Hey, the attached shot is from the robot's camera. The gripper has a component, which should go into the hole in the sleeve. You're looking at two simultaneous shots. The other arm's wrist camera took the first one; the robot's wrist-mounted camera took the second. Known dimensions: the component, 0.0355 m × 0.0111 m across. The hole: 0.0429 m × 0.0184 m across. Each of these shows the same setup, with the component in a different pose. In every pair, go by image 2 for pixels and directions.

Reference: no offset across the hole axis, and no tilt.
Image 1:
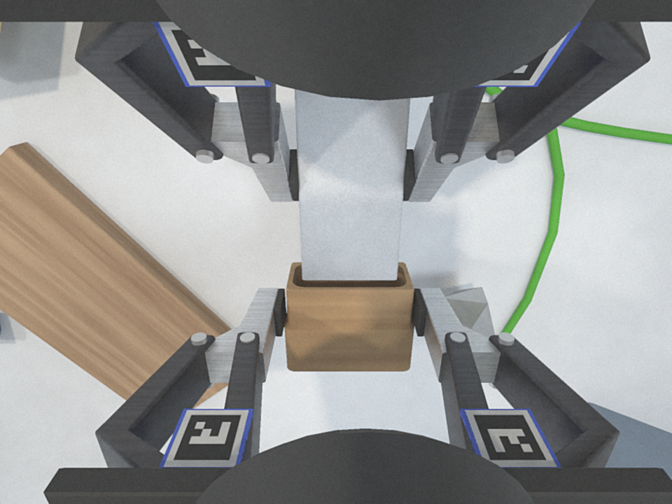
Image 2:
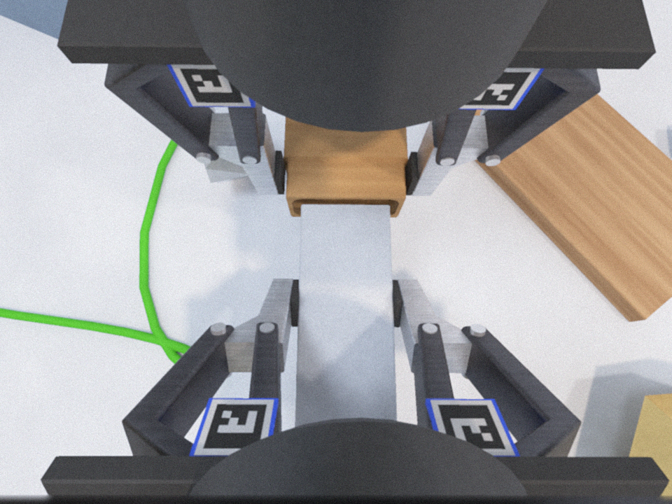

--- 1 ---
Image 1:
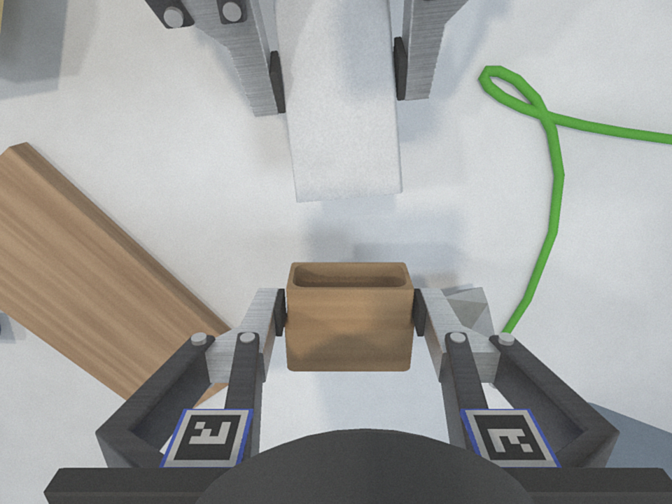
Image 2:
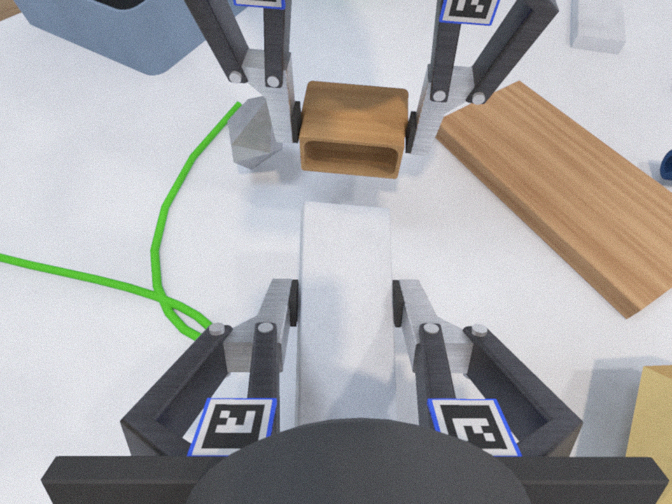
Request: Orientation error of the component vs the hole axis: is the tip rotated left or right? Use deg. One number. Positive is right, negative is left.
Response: -6
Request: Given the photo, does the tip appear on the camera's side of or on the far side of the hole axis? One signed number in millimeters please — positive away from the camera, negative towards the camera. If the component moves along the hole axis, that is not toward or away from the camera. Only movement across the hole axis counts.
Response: -4.1
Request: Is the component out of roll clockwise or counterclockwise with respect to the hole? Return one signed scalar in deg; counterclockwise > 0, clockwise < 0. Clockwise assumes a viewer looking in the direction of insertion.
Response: -12
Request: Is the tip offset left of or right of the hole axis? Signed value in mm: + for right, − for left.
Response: 0.3
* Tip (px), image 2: (345, 209)
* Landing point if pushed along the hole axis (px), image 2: (351, 152)
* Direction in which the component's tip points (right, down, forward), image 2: [0.00, -0.96, 0.27]

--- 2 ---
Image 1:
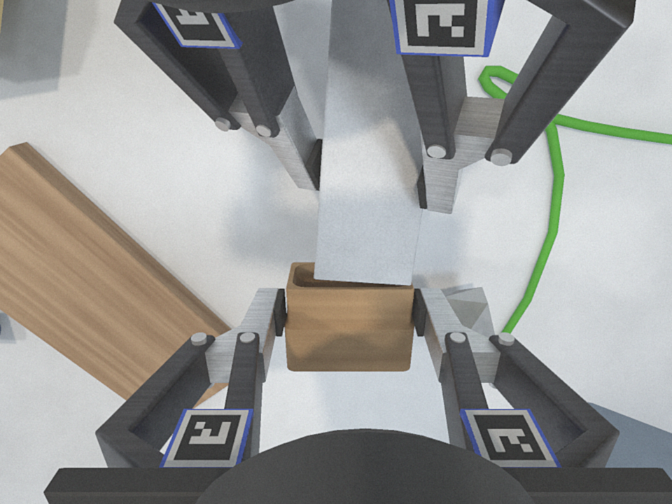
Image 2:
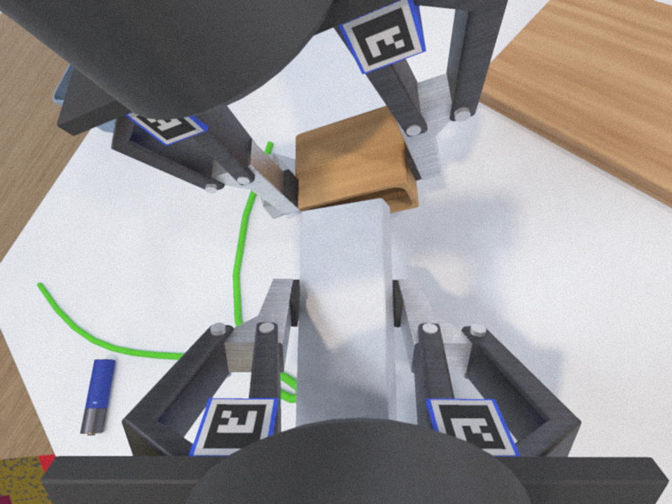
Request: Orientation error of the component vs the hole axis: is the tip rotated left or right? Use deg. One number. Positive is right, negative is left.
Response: 2
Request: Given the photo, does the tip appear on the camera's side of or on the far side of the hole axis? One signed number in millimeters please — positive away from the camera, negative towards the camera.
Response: -2.7
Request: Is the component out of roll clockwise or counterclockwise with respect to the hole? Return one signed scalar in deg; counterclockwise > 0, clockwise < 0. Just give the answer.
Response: 1
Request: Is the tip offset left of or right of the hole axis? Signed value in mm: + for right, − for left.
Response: -5.8
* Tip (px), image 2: (344, 209)
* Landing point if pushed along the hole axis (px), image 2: (344, 205)
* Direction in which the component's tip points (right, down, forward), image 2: [0.00, -0.96, 0.27]

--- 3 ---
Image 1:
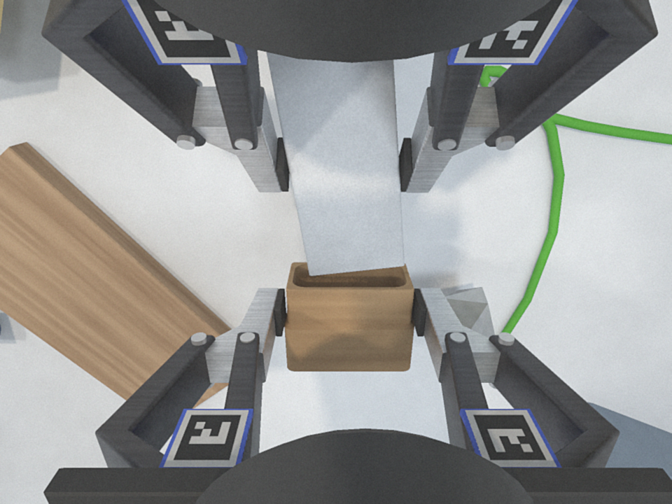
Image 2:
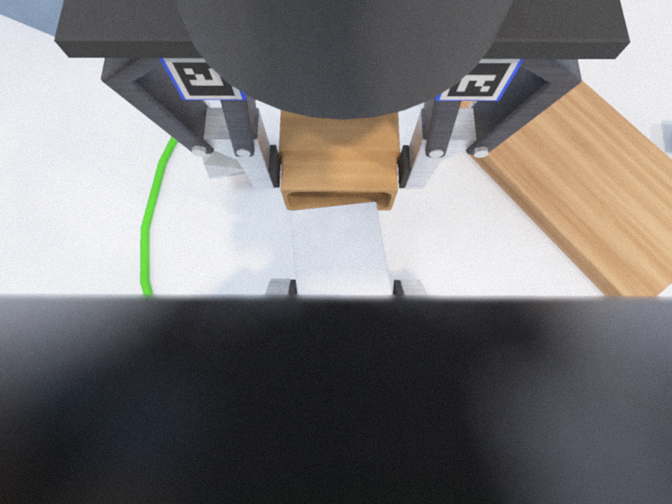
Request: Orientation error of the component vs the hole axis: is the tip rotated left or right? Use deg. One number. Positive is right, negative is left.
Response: -7
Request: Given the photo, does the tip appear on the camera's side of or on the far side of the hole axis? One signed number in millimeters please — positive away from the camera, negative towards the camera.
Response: 0.1
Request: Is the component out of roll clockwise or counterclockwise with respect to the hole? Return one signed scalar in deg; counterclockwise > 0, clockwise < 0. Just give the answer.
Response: -1
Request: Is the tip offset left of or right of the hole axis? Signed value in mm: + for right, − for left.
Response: -2.5
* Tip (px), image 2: (333, 212)
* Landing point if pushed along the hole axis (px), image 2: (333, 201)
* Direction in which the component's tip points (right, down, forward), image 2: [-0.13, -0.93, 0.34]
